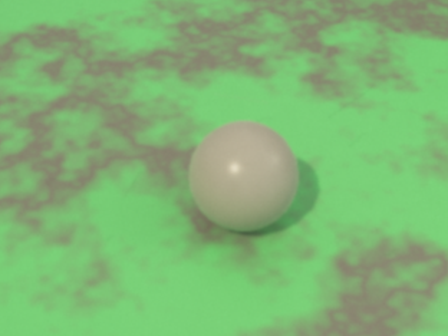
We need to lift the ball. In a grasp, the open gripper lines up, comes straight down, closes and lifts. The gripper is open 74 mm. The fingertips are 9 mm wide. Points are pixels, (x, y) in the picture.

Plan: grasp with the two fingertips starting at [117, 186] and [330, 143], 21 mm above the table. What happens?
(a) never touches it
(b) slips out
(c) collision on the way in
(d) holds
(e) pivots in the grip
d
